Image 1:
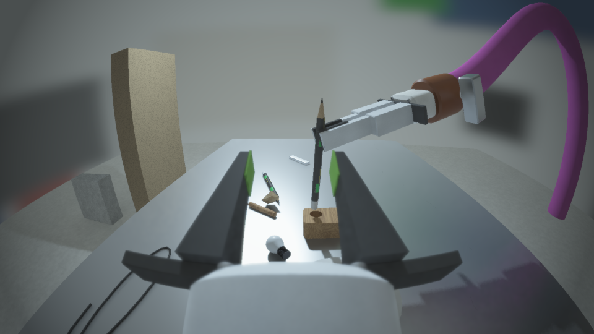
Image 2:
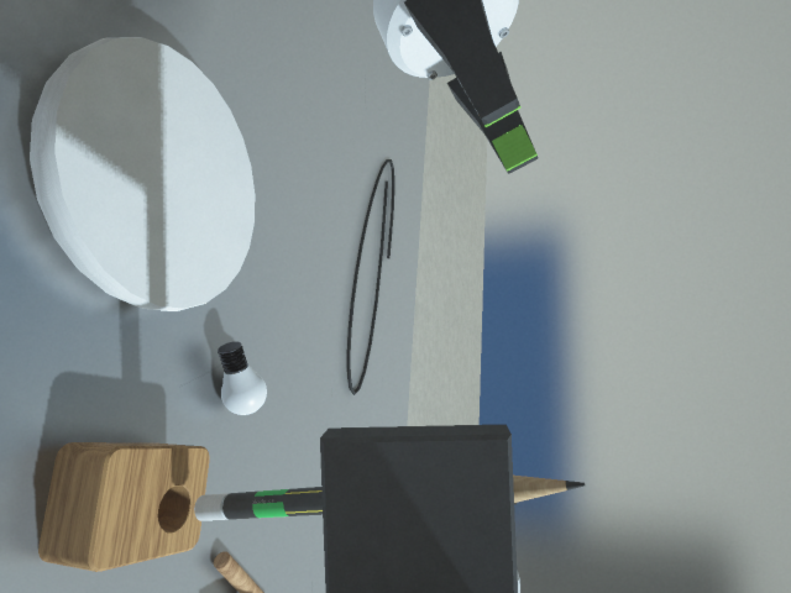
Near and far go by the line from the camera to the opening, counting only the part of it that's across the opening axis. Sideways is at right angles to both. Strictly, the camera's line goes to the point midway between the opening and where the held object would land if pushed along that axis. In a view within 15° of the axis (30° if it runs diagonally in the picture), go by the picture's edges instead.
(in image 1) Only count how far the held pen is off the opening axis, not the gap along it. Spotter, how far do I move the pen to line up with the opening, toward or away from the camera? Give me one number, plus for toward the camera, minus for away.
-1.0 mm
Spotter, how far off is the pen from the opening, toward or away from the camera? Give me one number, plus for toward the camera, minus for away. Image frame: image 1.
+1.0 mm
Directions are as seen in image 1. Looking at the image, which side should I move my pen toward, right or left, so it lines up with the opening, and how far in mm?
Right, 3.1 mm
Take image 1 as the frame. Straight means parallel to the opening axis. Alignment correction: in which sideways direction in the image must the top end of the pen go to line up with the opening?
Left
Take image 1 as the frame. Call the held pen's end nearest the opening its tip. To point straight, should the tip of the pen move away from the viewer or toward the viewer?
toward
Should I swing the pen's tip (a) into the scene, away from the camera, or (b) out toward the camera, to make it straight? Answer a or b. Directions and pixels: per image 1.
b
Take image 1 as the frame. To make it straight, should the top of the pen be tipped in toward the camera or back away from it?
It should be tipped 8 degrees back away from the camera.
